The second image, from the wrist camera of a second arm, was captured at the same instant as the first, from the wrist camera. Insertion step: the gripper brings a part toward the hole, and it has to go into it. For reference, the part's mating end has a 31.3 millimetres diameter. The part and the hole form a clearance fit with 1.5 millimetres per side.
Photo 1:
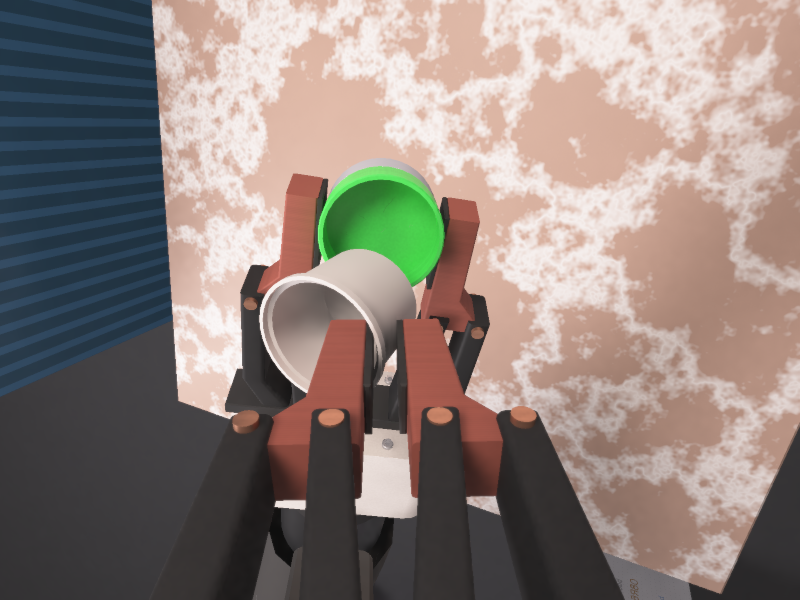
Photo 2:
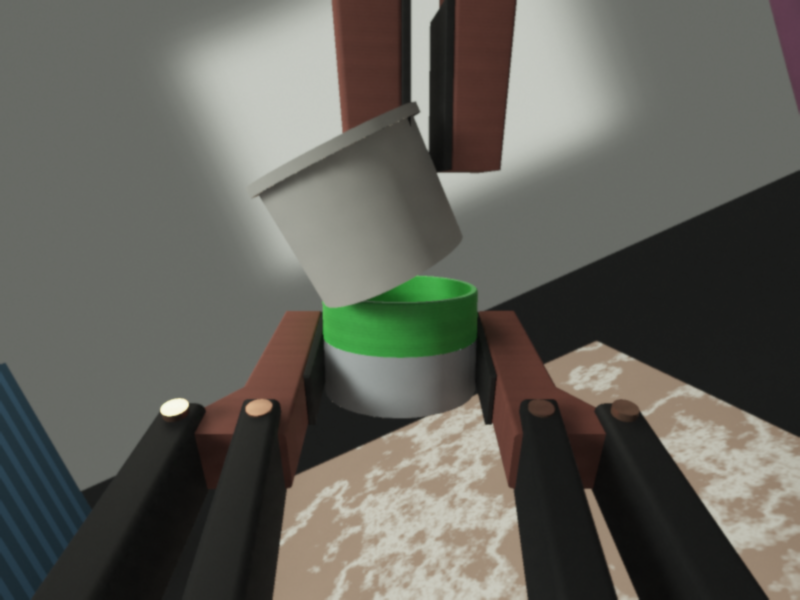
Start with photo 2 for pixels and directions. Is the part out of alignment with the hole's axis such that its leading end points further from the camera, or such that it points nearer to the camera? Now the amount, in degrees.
Further, 5 deg
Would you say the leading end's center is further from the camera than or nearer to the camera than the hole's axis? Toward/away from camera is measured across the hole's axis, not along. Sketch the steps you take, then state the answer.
Photo 2: leading end at (392, 267), hole at (400, 287)
Photo 1: leading end at (367, 299), hole at (381, 238)
Let g be the gap along the axis, d the offset away from photo 2's camera, and s the offset to the right in photo 2
s ≈ -1.7 mm
In photo 2 it looks 4.0 mm out along the axis: 0.98 g + 0.18 d = 4.0
In photo 1 it looks 17.9 mm out along the axis: 0.32 g - 0.94 d + 0.13 s = 17.9
Solving: g = 7.2 mm, d = -16.8 mm
Answer: Nearer
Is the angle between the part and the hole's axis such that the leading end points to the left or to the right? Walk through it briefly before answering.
Leading end at (392, 267)
20 mm back along its center line: (347, 177)
If it were straight, that would be at (392, 167)
The difference has a component of 44.7 px to the left
At about 5.11 px/mm, that's 44.7 / 5.11 = 8.7 mm
Its back end leans asin(8.7 / 20) = 26° that way, so its leading end points to the right
Answer: Right
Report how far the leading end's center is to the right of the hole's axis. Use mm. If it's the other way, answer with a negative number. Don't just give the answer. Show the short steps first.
Leading end at (392, 267), hole at (400, 287)
Gap along the axis ≈ 7.1 mm
Pushed straight in, it lands at (392, 301)
Its miss has a component of 7.7 px to the left
Scale that way ≈ 4.45 px/mm
Offset = 7.7 / 4.45 = 1.7 mm
Answer: -1.7
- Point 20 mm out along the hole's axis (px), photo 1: (381, 263)
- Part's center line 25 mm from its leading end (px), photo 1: (321, 339)
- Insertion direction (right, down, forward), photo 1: [-0.03, -0.44, 0.90]
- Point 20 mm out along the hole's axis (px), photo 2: (400, 202)
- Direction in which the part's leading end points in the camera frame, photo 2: [0.44, 0.86, 0.27]
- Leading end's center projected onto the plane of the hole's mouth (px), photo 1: (368, 289)
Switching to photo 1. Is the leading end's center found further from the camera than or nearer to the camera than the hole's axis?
Further
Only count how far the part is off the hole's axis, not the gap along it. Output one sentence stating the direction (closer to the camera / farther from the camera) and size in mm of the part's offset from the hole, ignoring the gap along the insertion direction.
The part is 16.6 mm farther from the camera.
